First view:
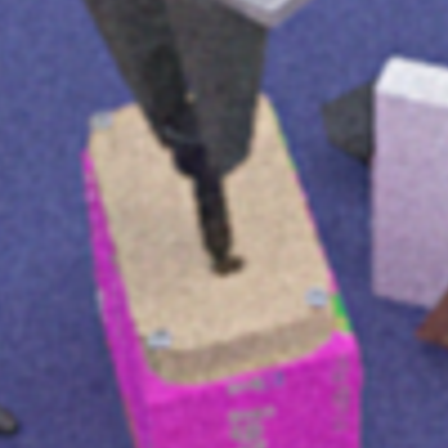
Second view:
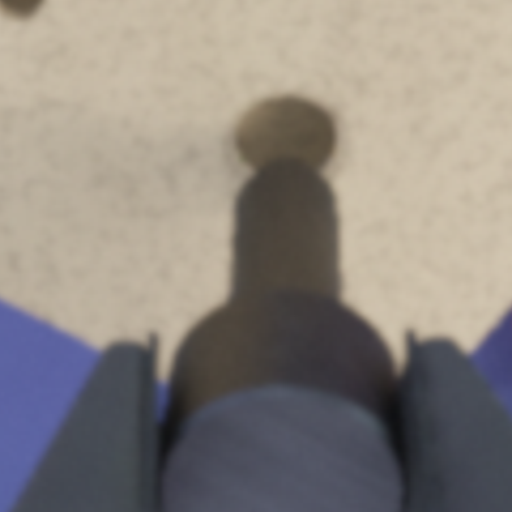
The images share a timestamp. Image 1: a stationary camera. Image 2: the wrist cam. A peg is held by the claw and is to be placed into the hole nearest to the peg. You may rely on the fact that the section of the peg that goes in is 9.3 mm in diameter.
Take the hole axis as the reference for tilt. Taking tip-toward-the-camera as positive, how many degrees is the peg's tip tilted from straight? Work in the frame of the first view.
5 degrees
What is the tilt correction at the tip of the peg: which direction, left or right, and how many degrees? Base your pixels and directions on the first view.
Right, 2°
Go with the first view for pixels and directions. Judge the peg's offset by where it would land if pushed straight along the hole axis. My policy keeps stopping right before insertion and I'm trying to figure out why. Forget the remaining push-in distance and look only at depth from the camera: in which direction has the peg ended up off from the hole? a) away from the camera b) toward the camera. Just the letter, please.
b
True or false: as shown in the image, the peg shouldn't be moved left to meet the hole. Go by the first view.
True
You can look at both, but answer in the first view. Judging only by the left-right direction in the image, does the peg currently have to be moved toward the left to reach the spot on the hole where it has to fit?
No
